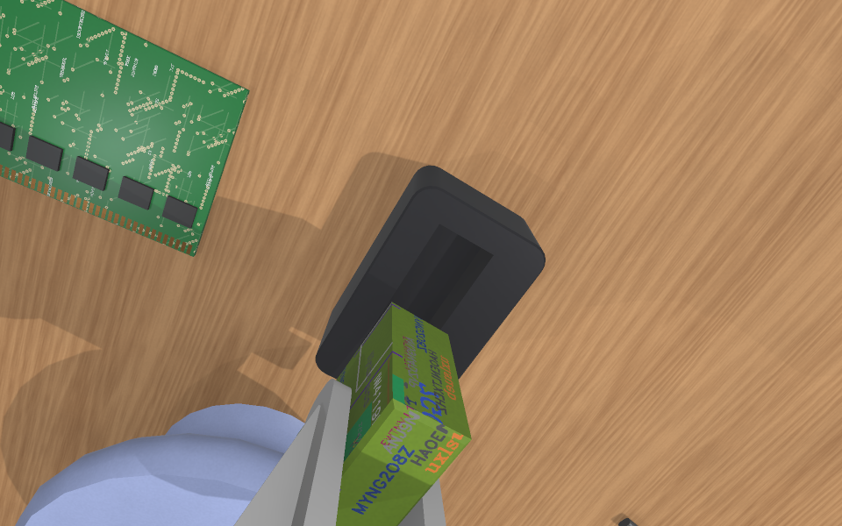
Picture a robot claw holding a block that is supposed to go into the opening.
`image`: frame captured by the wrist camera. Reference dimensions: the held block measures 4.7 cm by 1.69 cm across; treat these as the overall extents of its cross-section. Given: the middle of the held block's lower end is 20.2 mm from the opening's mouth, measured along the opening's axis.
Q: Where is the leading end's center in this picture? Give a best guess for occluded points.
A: [370, 384]
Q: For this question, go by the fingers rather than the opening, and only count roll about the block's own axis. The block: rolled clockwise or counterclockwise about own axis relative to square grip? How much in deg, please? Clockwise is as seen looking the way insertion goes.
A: 0°
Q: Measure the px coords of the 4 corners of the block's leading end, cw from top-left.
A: [393, 305], [442, 333], [350, 454], [302, 431]
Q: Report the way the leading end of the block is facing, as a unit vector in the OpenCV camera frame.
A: [-0.06, -0.36, 0.93]
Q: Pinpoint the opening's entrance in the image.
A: [422, 305]
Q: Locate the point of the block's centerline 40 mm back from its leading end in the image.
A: [362, 509]
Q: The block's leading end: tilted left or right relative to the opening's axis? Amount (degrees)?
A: left, 4°
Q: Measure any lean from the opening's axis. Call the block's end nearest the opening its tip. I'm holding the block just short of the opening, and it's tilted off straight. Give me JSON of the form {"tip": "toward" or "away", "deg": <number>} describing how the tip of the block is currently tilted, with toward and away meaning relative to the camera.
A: {"tip": "away", "deg": 3}
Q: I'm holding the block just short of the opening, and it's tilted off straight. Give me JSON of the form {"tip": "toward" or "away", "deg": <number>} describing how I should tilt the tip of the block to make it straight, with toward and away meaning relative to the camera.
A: {"tip": "toward", "deg": 3}
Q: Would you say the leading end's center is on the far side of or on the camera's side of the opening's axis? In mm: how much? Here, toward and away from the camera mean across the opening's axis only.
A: far side, 13.9 mm
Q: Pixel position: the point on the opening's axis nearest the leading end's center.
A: [421, 343]
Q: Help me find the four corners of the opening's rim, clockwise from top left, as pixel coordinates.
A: [439, 223], [493, 255], [406, 376], [356, 351]
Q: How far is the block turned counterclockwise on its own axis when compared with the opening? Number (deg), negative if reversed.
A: -3
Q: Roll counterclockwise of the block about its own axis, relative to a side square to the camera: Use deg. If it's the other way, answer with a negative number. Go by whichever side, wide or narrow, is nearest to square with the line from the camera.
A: -29
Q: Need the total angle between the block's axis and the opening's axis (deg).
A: 5°
